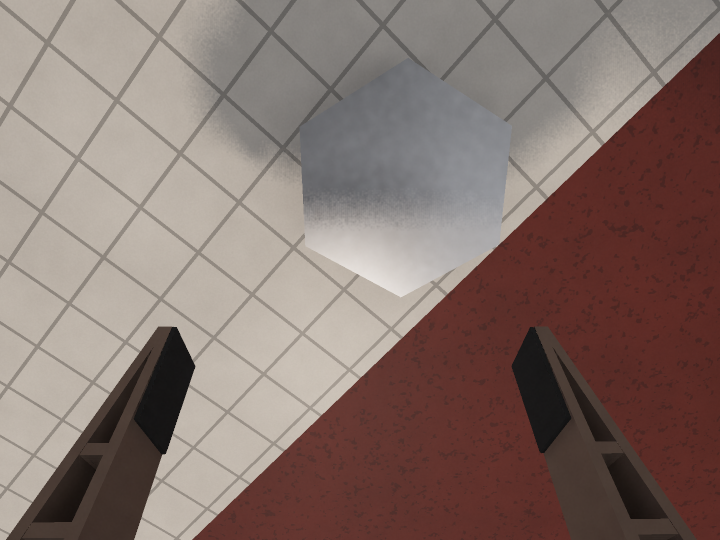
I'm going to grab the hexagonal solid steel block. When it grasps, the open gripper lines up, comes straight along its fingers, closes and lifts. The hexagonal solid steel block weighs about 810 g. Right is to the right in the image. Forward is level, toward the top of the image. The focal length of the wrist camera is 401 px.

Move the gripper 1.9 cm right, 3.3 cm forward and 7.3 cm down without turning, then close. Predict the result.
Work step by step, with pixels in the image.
Open fingertips: [296, 184] and [507, 185]
Their height above the table: 0.8 cm
Way in: clear.
The fingers overlap it by 1.9 cm from their tips.
Width at the pads: 7.5 cm
Once gripped, the pads press on it head-on.
Weight: about 810 g
Center of mass: [401, 185]
The pads can hold that.
Answer: It's held firmly, and lifts cleanly.

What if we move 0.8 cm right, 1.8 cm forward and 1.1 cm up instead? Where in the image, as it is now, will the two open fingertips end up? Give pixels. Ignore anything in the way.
[192, 297] and [585, 297]

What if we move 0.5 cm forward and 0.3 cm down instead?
[189, 324] and [517, 324]

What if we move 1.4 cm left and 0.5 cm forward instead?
[127, 328] and [466, 328]

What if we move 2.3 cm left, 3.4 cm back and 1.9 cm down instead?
[154, 410] and [415, 410]

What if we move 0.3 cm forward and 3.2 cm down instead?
[225, 289] and [482, 290]

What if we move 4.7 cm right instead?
[373, 346] and [701, 346]

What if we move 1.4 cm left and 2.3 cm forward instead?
[113, 261] and [472, 263]

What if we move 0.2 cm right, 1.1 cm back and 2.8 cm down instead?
[230, 335] and [488, 335]
